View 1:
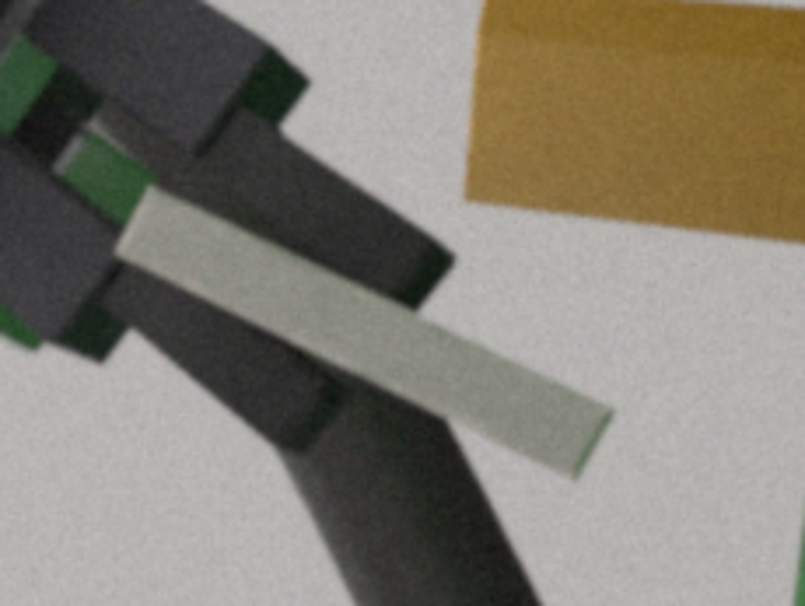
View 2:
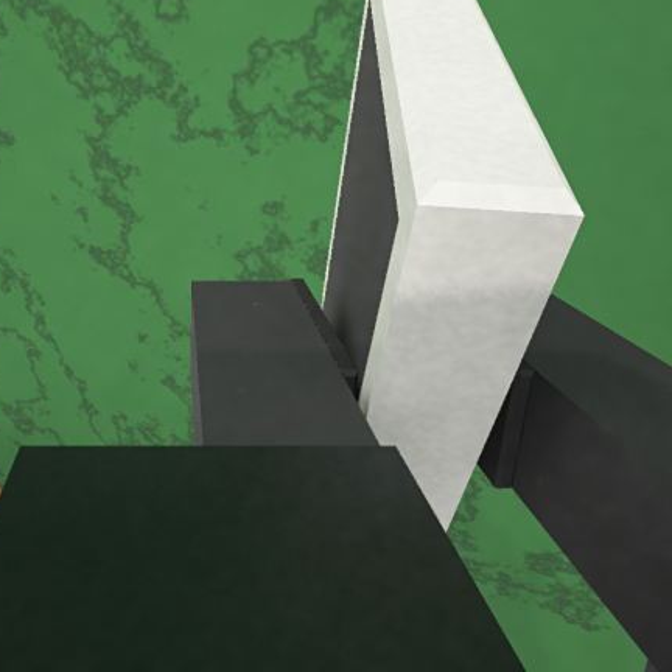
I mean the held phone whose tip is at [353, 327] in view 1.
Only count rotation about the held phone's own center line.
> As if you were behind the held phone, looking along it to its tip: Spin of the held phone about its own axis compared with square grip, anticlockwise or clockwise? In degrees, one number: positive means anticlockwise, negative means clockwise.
-10.1
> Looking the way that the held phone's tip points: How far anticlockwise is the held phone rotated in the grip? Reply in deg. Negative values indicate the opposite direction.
-10.1
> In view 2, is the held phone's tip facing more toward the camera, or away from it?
Away
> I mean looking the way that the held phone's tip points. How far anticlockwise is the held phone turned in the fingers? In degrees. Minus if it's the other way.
-10.1
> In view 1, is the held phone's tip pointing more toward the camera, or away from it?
Toward
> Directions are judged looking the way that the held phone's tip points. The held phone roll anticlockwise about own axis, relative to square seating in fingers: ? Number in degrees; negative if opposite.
-10.1
